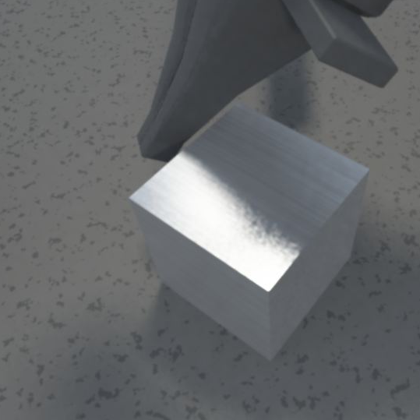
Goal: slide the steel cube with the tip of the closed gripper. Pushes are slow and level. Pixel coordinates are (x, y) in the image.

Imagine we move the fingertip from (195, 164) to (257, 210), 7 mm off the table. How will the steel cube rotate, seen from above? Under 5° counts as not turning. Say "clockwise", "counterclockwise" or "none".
clockwise
